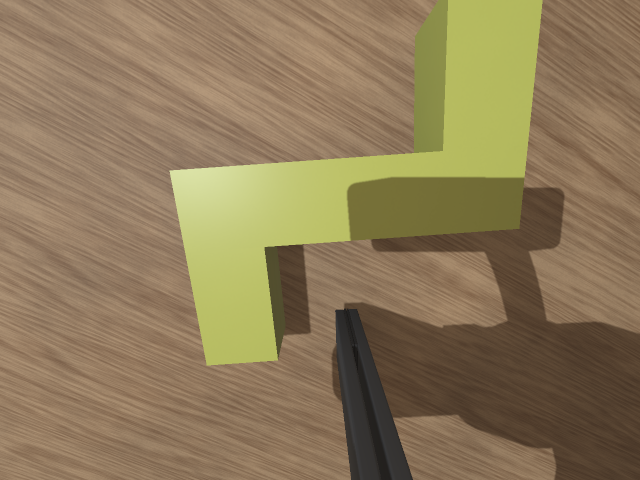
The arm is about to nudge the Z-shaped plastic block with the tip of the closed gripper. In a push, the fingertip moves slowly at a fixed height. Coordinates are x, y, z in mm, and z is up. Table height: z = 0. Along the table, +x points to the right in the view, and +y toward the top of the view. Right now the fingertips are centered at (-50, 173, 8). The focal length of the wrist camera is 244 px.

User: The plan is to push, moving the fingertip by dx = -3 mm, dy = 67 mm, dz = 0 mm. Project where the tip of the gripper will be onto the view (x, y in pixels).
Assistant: (342, 169)

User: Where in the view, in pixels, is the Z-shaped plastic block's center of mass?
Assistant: (346, 199)

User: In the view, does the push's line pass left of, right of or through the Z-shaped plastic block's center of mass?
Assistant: Through it

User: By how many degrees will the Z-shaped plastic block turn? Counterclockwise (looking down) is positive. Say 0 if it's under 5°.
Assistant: 0
